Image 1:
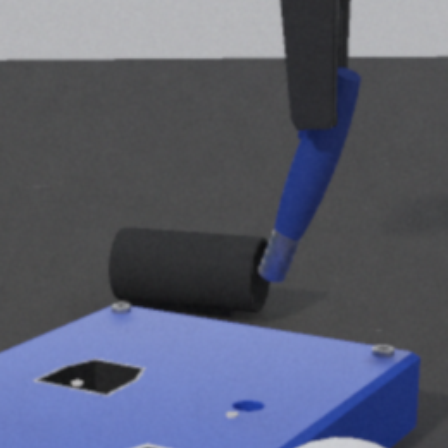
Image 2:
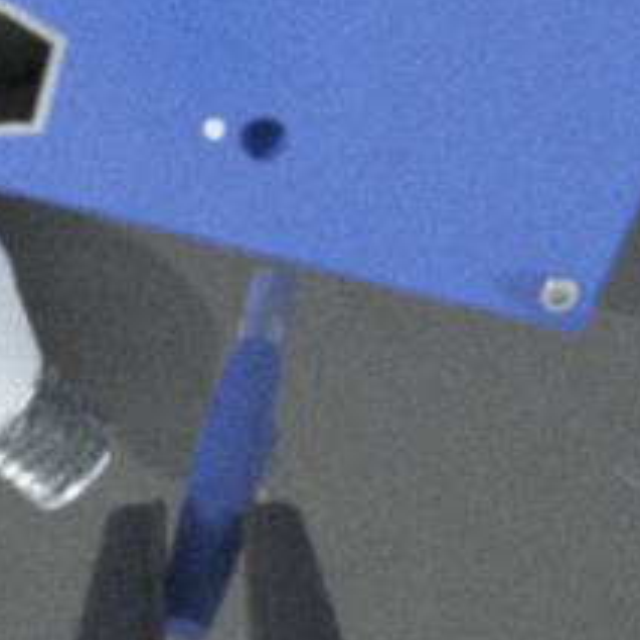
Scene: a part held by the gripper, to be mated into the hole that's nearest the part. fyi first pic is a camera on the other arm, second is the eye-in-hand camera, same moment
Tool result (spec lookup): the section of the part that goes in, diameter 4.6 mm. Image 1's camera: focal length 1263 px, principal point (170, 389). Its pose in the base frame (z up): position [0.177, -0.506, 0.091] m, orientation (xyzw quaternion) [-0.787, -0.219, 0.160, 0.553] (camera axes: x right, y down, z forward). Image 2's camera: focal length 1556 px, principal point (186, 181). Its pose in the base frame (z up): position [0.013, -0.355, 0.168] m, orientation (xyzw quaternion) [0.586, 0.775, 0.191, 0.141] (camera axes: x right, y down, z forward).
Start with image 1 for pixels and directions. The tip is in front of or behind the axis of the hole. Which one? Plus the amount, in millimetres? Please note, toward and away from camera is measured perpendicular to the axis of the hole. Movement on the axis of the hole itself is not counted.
0.5 mm in front
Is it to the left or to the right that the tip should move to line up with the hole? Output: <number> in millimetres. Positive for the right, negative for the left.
-3.6
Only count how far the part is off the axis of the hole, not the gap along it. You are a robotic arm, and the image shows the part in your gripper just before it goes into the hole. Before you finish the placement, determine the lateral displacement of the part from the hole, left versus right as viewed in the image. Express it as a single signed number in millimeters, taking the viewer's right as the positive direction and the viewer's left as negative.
+3.6 mm
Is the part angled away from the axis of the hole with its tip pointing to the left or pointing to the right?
left
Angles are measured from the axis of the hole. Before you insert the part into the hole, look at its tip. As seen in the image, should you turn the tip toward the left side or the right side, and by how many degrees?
The right side, 17 degrees
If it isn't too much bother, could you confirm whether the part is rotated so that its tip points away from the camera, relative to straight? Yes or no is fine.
Yes
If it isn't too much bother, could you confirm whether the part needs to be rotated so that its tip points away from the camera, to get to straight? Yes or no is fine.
No
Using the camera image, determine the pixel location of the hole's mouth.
(248, 405)
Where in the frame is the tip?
(271, 274)
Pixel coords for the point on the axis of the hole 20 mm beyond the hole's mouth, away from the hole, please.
(249, 293)
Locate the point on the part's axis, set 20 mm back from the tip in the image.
(311, 171)
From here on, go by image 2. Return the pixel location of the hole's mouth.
(264, 140)
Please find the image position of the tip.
(277, 281)
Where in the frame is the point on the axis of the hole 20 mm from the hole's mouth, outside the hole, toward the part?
(274, 231)
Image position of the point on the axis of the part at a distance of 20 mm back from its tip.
(230, 456)
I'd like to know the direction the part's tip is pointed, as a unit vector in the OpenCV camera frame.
[0.24, -0.72, 0.65]
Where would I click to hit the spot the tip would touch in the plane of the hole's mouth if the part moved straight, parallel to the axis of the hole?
(265, 170)
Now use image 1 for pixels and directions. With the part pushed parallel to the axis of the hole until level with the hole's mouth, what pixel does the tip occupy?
(269, 407)
